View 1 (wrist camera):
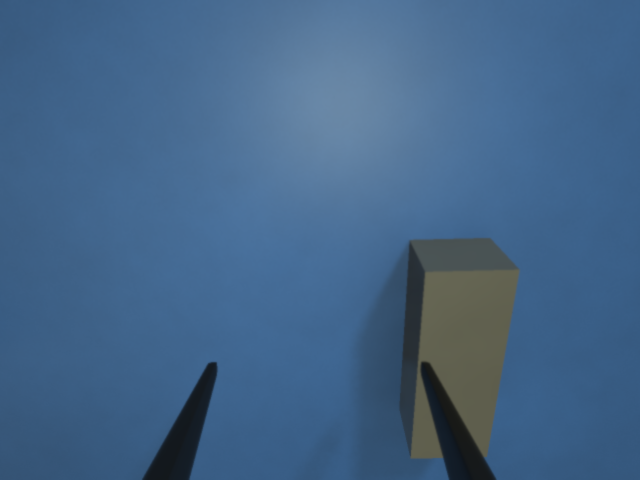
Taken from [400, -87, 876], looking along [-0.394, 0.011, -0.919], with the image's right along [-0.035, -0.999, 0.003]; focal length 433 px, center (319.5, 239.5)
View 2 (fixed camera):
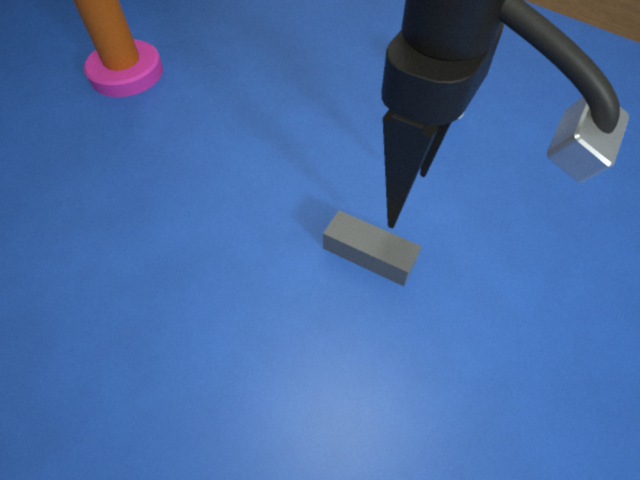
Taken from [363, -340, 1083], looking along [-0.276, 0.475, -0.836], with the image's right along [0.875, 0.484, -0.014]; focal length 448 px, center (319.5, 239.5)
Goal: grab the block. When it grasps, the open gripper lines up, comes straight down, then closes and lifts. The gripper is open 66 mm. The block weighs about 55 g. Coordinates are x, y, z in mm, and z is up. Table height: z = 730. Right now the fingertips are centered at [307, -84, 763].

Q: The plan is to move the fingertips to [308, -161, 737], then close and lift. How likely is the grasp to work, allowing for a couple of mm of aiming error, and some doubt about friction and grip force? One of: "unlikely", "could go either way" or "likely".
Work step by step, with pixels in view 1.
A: Open fingertips: [435, 311] and [610, 311]
Their height above the table: 7 mm
Way in: a finger hits the block at [443, 344].
Answer: unlikely

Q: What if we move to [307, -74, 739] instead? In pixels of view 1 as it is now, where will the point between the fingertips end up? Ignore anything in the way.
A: [290, 324]
